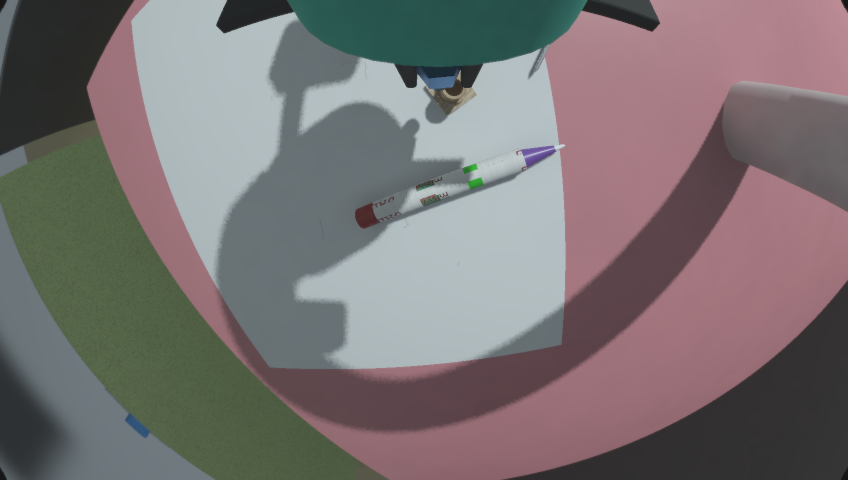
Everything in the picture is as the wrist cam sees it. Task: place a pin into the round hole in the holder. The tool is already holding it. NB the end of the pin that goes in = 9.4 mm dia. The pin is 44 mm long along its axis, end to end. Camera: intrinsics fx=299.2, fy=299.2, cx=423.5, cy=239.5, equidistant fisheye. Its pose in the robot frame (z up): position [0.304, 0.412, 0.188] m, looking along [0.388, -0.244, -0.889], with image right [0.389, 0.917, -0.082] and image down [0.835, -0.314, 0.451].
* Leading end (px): [439, 82]
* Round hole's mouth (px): [453, 87]
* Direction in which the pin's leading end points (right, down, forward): [0.05, -0.28, 0.96]
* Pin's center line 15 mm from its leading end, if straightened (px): [440, 78]
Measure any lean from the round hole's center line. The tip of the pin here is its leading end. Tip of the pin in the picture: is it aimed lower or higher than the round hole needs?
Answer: lower
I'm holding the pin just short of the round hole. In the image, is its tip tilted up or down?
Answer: Down
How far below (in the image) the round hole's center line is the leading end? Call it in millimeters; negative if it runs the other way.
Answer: -1
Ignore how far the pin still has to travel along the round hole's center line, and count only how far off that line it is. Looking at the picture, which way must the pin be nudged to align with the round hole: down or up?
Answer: Down
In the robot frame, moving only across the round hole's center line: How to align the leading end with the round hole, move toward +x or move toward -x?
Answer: +x
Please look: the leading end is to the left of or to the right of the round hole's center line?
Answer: Left
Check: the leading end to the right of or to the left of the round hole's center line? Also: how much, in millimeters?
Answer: 9 mm left
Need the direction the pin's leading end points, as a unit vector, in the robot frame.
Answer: [0.15, -0.10, -0.98]
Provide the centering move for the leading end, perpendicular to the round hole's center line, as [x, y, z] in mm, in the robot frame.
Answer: [4.4, 7.7, -0.7]
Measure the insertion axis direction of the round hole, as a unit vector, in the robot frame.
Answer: [0.03, -0.10, -0.99]
